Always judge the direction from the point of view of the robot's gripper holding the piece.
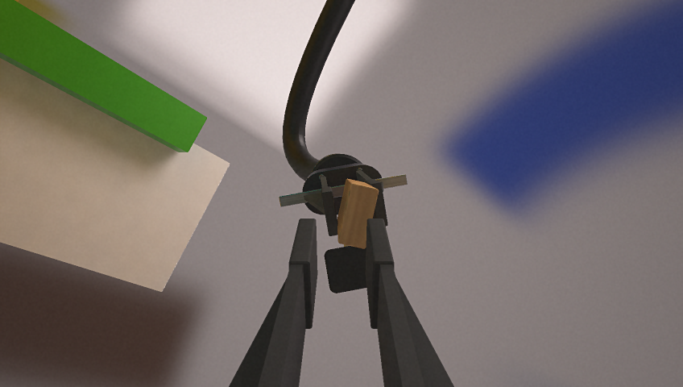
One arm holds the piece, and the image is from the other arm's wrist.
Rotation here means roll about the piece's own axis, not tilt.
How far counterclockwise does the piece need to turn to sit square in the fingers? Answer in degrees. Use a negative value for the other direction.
-22
